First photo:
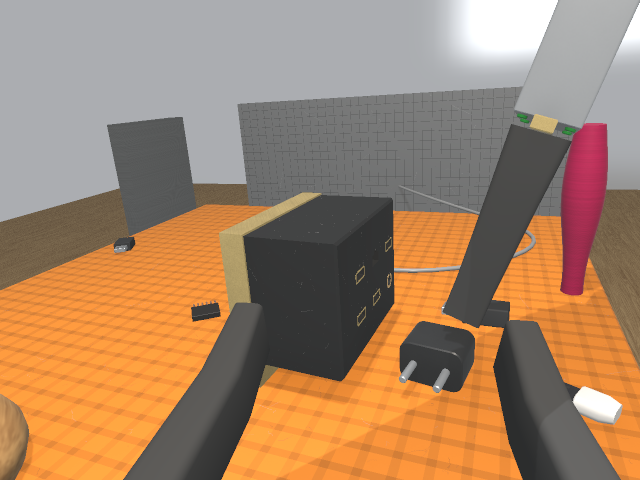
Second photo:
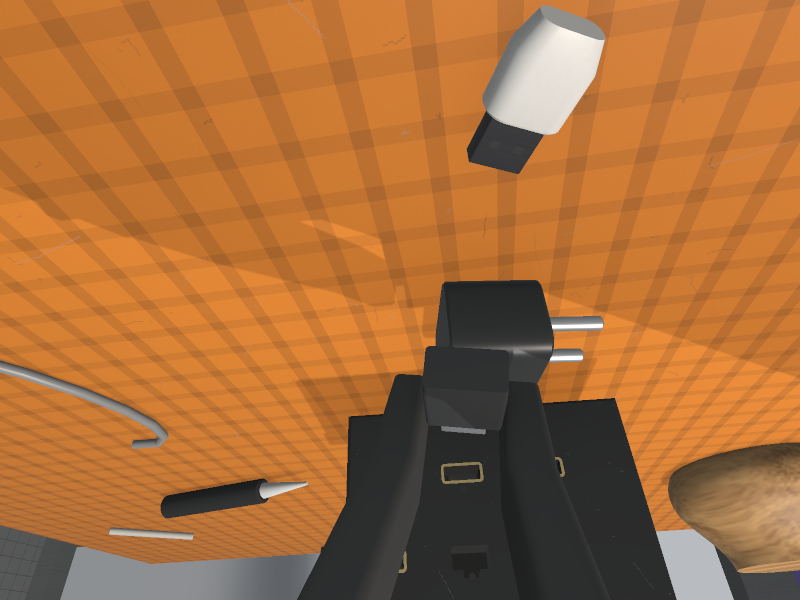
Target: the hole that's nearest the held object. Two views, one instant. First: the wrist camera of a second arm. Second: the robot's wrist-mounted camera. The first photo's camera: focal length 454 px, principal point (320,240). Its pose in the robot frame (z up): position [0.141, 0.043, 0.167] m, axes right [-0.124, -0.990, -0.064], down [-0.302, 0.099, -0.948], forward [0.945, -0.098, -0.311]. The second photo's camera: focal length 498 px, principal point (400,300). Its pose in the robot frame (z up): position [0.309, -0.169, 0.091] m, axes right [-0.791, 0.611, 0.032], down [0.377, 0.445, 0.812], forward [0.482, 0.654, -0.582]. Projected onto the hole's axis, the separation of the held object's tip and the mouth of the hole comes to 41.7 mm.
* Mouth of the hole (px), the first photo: (376,296)
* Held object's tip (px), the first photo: (443,307)
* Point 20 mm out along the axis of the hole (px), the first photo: (407,301)
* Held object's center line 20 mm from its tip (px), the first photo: (478,311)
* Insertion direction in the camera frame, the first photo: [-0.90, -0.08, 0.42]
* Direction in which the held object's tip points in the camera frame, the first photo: [-0.90, -0.05, 0.43]
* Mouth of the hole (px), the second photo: (461,472)
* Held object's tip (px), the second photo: (463,425)
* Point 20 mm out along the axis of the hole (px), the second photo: (462,453)
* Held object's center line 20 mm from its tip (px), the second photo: (464,397)
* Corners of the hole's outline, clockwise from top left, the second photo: (443,466), (479,464), (480,478), (444,481)
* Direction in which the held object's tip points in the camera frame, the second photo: [0.09, 0.55, 0.83]
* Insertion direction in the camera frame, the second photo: [0.10, 0.58, 0.81]
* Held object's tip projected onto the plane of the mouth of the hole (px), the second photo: (462,470)
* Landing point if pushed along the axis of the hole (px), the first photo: (376,298)
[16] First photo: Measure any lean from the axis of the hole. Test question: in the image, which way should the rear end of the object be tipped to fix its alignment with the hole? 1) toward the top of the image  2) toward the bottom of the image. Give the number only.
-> 2
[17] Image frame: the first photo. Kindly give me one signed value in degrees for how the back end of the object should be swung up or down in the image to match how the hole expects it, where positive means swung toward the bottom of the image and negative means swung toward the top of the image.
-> +2°
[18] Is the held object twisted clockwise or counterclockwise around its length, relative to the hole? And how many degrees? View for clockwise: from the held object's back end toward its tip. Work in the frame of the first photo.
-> 8 deg clockwise
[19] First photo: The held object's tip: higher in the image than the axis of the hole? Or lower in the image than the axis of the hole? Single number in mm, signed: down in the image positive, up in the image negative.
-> 1
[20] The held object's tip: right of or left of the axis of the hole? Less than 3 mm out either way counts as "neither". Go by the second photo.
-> neither
